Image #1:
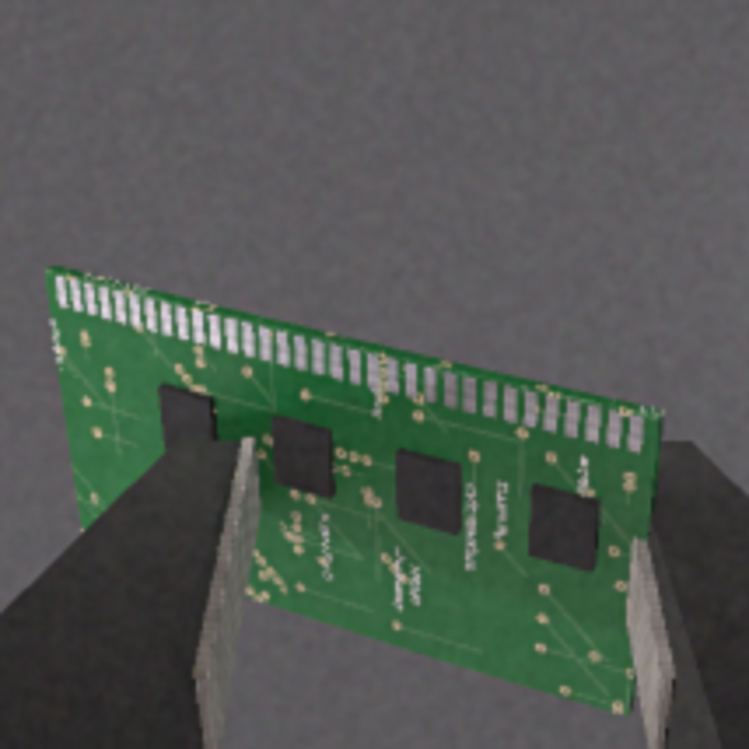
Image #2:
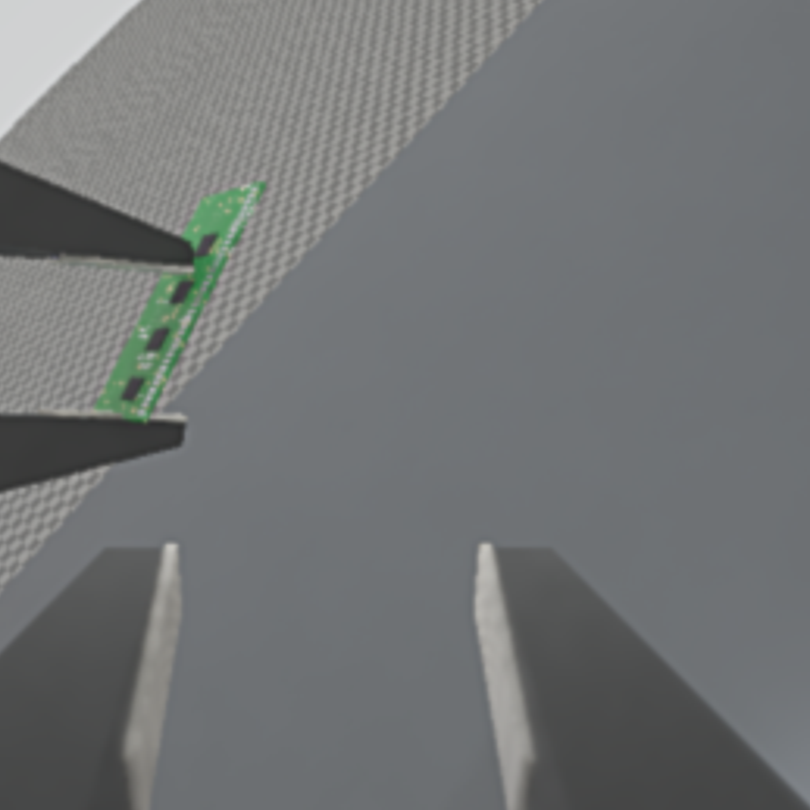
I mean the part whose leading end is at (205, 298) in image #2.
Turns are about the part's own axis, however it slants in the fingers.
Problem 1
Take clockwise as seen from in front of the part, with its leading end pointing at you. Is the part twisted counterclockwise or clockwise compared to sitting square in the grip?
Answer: clockwise
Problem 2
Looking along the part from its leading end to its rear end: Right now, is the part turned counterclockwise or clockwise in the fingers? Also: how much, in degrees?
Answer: 26° clockwise
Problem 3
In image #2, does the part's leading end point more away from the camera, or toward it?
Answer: toward
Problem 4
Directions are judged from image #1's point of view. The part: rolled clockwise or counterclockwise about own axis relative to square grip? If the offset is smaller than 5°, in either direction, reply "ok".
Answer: clockwise
